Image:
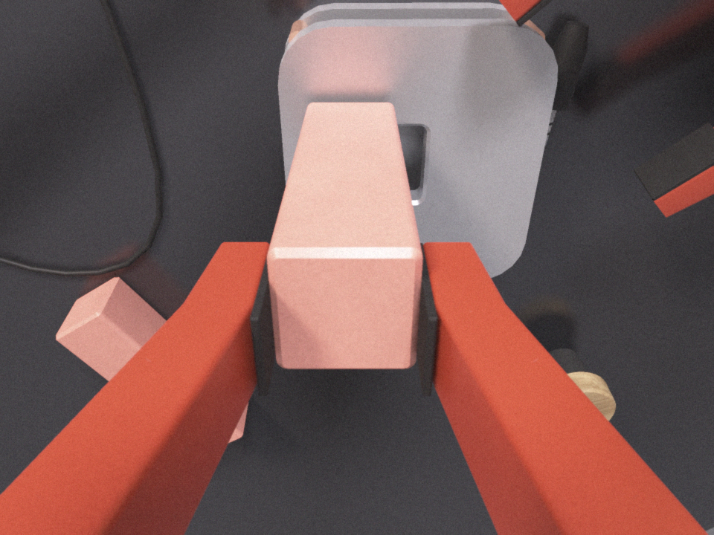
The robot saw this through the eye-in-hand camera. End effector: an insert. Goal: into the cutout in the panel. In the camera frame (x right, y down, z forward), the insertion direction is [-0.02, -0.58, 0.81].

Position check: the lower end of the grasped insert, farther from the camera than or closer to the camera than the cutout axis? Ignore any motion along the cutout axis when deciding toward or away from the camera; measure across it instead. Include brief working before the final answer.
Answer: Tip at (350, 143), cutout at (384, 166)
Gap along the axis ≈ 4.7 mm
Pushed straight in, it lands at (350, 136)
Its miss has a component of 32.4 px closer to the camera
Scale that way ≈ 3.13 px/mm
Offset = 32.4 / 3.13 = 10.4 mm
So: closer
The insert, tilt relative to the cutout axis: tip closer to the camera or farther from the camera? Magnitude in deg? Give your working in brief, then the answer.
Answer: Tip at (350, 143)
50 mm back along its center line: (348, 221)
If it were straight, that would be at (353, 239)
The difference has a component of 17.9 px closer to the camera
At about 3.99 px/mm, that's 17.9 / 3.99 = 4.5 mm
Its tail end leans asin(4.5 / 50) = 5° that way, so its tip points farther from the camera
So: 5° farther
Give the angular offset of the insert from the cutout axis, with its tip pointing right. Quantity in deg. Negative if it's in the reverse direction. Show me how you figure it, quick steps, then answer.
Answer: Tip at (350, 143)
50 mm back along its center line: (348, 221)
If it were straight, that would be at (353, 239)
The difference has a component of 3.4 px left
At about 4.69 px/mm, that's 3.4 / 4.69 = 0.7 mm
Its tail end leans asin(0.7 / 50) = 1° that way, so its tip points right
So: 1
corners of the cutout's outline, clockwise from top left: (342, 127), (428, 127), (422, 202), (343, 202)
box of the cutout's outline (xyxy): [342, 127, 428, 202]
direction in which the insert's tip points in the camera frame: [0.00, -0.51, 0.86]
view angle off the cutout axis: 26°
